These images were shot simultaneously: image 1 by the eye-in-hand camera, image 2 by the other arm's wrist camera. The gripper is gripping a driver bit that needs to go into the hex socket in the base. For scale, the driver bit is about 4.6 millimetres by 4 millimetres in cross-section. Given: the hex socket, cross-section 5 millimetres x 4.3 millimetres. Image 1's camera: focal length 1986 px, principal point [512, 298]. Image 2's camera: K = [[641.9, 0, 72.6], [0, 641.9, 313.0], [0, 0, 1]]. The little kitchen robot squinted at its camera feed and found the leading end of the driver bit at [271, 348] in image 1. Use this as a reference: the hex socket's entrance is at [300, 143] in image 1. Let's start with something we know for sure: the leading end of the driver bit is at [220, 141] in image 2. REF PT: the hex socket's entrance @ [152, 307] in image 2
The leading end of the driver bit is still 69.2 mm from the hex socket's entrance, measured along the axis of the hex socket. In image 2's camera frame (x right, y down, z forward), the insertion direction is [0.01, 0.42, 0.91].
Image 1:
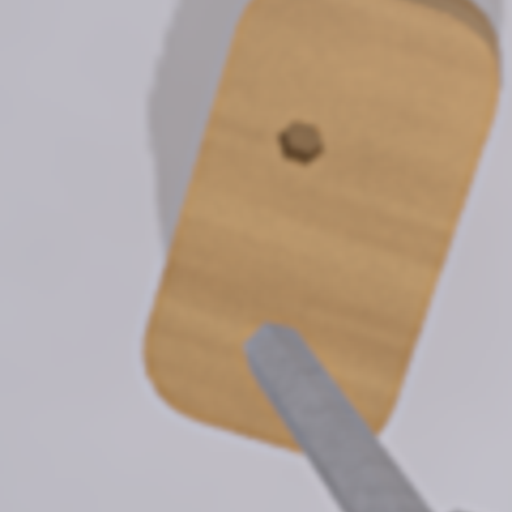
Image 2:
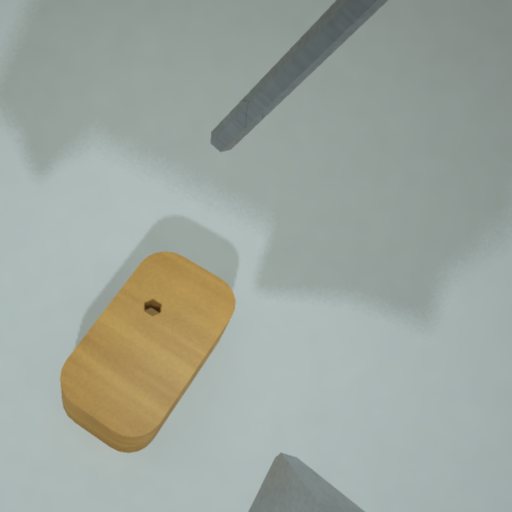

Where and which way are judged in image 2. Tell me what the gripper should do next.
Tilt the driver bit's rear end 20° left and 2° away from the camera, pivoting on its tip. Move the driver bit 0.49 cm left. Then guide it straight in.
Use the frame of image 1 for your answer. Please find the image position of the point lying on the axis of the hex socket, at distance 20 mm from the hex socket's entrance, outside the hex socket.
[280, 189]
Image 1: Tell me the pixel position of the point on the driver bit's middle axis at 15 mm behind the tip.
[324, 423]
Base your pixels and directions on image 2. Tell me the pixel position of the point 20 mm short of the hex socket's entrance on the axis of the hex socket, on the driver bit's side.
[160, 272]
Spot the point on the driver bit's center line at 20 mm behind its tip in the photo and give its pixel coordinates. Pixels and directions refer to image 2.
[290, 71]
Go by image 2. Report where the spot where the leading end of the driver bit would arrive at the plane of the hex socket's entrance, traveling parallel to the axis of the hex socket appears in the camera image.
[170, 310]
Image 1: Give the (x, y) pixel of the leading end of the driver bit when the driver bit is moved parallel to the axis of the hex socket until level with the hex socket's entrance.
[345, 138]
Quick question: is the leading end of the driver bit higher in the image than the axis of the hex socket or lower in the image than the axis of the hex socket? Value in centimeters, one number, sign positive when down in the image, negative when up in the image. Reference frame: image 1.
-0.05
